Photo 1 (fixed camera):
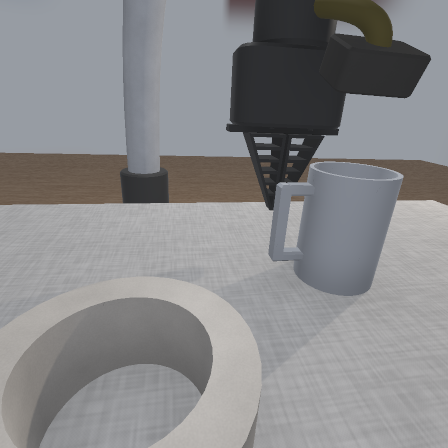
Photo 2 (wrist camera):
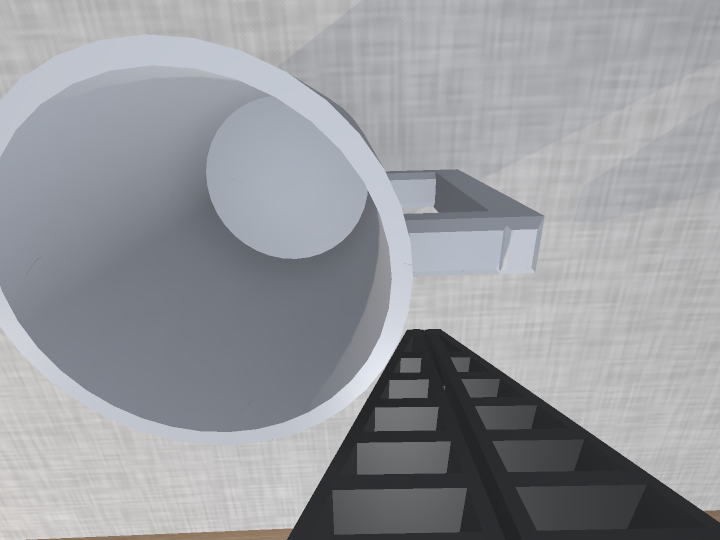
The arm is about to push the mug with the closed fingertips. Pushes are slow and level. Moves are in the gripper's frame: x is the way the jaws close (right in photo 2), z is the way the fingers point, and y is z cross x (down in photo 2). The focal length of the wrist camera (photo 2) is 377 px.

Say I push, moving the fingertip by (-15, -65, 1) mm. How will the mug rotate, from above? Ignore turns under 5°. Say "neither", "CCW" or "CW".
CCW
